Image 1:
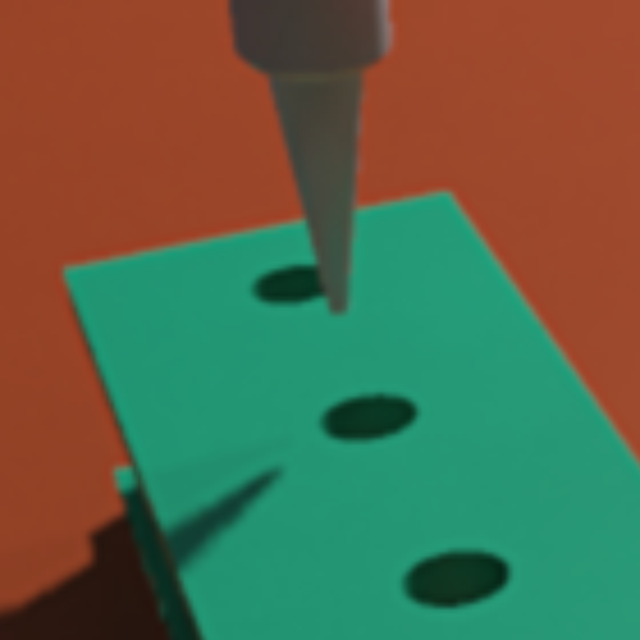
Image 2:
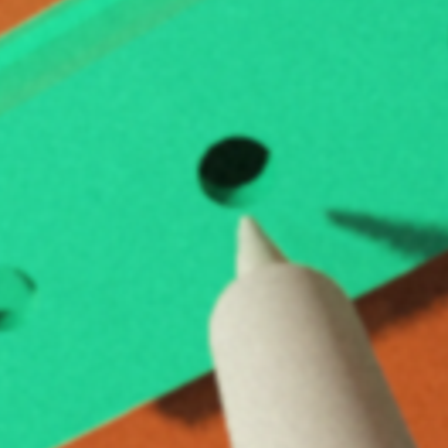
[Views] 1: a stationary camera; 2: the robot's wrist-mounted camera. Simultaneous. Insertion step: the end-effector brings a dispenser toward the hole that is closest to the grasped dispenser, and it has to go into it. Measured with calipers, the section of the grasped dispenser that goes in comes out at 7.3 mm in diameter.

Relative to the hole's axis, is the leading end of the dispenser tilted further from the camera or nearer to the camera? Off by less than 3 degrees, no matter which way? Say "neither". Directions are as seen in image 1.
neither
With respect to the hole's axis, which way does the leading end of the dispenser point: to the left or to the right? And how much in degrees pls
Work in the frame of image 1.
5 degrees left
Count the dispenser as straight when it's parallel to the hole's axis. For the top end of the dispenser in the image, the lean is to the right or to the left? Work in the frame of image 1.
right
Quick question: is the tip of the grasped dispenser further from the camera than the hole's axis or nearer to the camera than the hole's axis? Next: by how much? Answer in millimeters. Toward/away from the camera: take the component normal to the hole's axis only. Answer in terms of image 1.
0 mm
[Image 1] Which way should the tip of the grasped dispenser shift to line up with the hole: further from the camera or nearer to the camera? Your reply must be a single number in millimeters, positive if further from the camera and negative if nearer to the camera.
0
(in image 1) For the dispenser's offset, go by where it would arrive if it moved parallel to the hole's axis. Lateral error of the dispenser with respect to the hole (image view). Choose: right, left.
Left
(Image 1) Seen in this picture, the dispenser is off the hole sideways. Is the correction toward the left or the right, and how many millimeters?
Toward the right, 1 mm
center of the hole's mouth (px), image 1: (368, 417)
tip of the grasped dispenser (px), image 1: (338, 310)
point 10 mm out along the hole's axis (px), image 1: (346, 302)
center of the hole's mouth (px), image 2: (236, 172)
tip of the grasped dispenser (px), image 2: (248, 223)
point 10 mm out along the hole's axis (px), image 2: (250, 219)
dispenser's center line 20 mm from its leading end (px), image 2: (281, 323)
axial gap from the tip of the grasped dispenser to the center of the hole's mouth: 9 mm
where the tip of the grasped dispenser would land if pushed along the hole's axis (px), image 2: (236, 179)
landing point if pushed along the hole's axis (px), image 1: (359, 416)
